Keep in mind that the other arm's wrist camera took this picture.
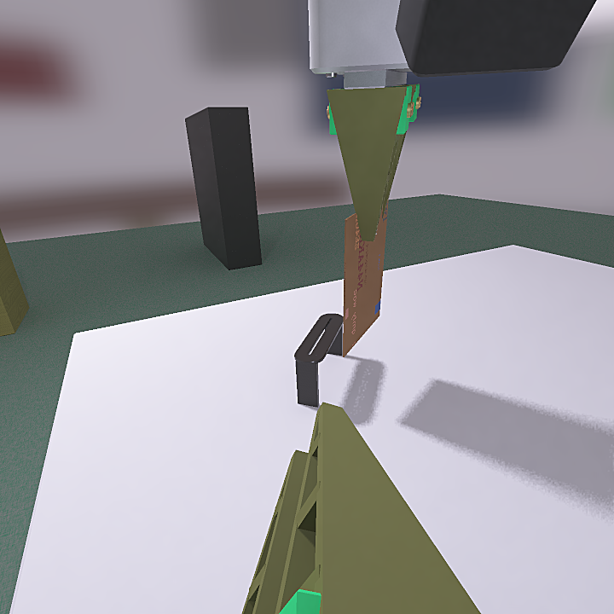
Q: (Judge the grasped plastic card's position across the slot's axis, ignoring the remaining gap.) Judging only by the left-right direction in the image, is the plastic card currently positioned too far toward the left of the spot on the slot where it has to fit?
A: No

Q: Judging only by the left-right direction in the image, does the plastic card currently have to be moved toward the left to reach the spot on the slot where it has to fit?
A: Yes

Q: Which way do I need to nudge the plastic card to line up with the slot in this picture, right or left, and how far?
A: Left, 28 mm

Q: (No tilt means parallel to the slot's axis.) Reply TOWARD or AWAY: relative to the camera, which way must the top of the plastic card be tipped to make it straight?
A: AWAY

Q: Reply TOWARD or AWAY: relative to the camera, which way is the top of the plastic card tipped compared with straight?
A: TOWARD

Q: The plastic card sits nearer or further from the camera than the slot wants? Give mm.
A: Nearer, 9 mm.

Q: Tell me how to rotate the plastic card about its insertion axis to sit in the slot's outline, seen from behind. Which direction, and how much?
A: Counterclockwise, 15 degrees

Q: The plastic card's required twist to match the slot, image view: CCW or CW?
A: CCW

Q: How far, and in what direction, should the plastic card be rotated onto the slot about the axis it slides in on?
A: 15 degrees counterclockwise

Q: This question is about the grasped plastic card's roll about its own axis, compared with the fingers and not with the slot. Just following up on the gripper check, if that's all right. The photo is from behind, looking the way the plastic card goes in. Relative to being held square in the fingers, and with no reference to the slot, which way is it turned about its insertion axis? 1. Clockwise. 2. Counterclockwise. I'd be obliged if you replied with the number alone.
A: 1

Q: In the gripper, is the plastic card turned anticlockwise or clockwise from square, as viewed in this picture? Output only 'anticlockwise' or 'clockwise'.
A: clockwise

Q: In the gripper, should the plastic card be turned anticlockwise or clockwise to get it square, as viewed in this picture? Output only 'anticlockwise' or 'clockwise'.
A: anticlockwise
